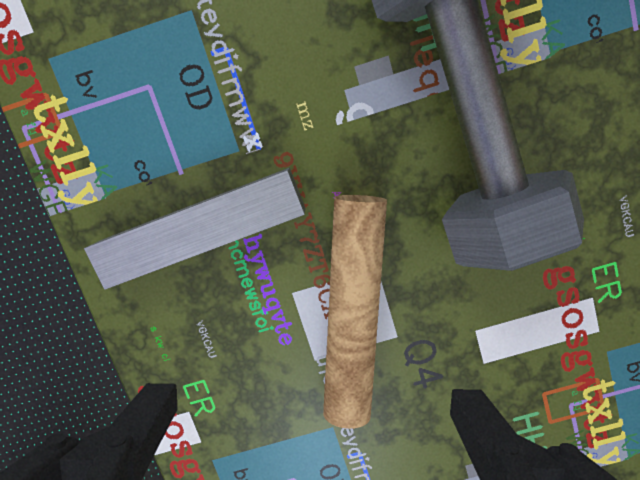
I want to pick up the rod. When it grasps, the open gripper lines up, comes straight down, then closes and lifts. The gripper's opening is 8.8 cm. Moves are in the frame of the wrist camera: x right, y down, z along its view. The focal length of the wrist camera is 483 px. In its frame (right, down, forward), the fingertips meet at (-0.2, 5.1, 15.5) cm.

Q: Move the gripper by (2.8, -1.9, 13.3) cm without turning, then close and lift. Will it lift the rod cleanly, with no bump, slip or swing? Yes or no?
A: Yes

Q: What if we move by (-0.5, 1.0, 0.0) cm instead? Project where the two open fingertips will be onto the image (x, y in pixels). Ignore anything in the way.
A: (160, 428) and (434, 434)

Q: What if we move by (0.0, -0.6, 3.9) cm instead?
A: (205, 351) and (424, 355)
